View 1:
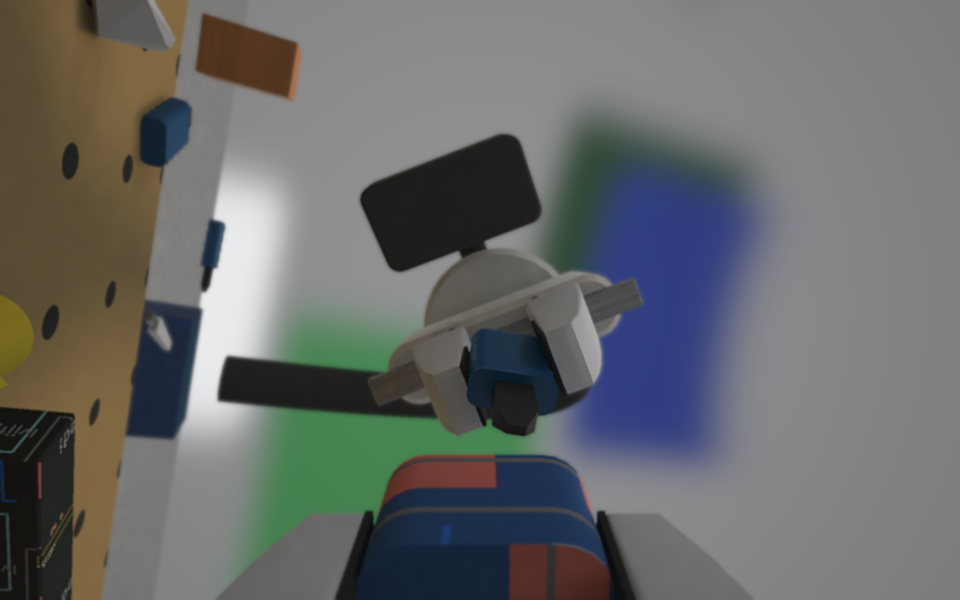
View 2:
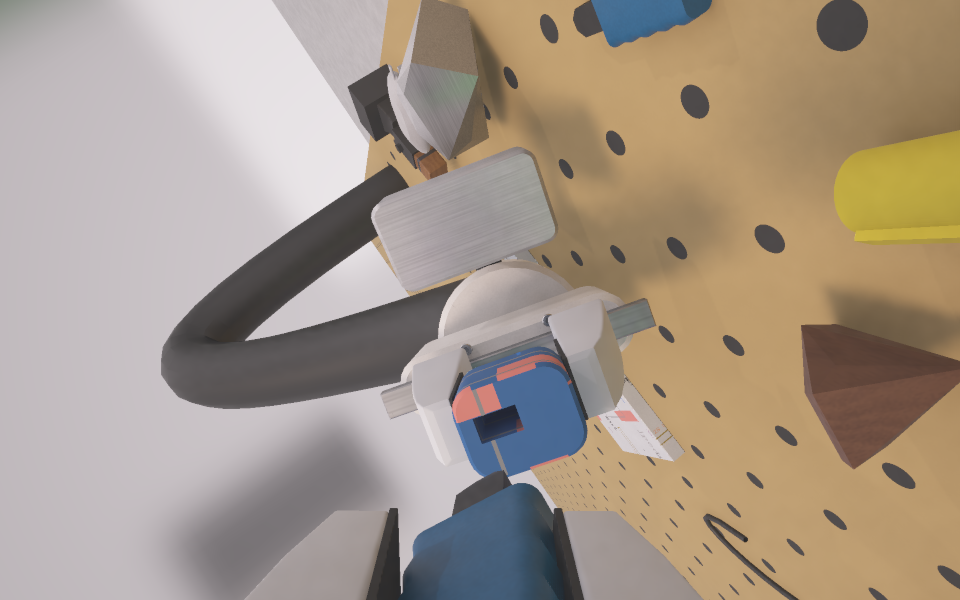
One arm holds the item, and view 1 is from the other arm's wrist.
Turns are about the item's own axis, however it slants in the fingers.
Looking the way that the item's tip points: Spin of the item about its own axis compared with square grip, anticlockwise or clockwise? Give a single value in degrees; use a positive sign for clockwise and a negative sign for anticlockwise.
-30
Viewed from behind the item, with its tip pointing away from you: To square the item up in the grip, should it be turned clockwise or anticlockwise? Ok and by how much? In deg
clockwise, 30°
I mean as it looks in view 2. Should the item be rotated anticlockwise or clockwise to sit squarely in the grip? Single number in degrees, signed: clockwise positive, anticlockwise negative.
30
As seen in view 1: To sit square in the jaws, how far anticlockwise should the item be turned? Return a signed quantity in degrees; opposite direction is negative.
30
